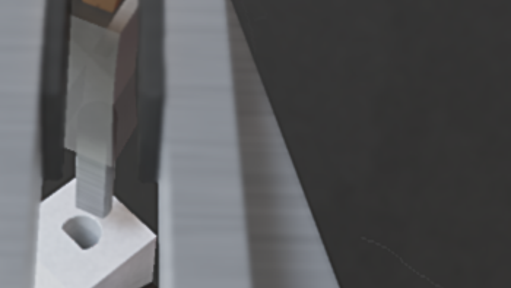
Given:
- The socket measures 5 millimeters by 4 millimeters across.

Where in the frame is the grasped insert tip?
(93,205)

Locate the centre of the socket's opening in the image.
(81,231)

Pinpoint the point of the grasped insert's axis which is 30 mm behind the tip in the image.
(100,43)

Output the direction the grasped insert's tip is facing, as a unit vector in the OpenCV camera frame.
[-0.04, 0.73, 0.68]

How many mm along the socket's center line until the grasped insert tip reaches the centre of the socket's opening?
4.5 mm

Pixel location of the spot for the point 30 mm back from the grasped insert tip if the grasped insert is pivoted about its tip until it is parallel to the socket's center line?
(99,41)

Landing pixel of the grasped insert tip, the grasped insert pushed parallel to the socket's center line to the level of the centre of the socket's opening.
(93,226)

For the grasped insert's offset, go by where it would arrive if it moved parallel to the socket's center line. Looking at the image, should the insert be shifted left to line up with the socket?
Yes

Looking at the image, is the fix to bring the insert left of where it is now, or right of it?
The fix is to bring it left.

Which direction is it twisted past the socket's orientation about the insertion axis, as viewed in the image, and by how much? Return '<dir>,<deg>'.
counterclockwise,21.9

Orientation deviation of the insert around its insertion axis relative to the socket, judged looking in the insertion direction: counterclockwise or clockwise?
counterclockwise

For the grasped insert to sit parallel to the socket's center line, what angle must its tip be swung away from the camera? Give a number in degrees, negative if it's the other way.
-0.6

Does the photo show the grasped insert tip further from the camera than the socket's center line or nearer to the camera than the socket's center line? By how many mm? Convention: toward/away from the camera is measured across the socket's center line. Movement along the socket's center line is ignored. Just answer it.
further, 0.9 mm

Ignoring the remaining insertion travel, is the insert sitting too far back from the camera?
Yes.

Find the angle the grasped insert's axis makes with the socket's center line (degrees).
0.7 degrees
